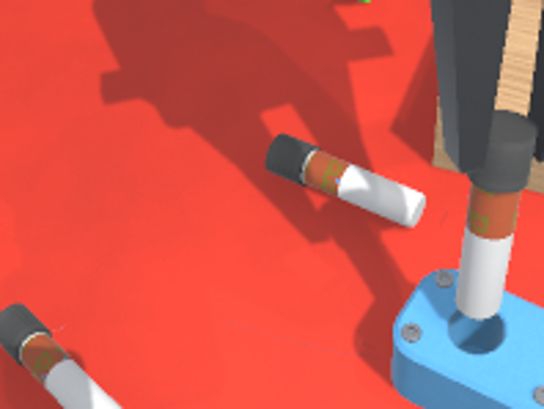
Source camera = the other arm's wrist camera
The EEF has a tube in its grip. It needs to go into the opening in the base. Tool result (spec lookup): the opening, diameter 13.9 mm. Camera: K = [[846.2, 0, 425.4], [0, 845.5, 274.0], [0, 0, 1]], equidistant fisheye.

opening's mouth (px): (476, 327)
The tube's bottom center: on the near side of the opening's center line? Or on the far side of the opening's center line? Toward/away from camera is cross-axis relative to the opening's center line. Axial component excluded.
far side
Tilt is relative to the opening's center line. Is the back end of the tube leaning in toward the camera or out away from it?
away
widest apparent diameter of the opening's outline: 57 px
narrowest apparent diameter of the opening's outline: 49 px
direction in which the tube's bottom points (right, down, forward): [-0.08, 0.75, 0.65]
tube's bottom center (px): (477, 305)
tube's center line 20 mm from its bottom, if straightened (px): (486, 256)
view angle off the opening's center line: 31 deg
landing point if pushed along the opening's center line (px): (474, 322)
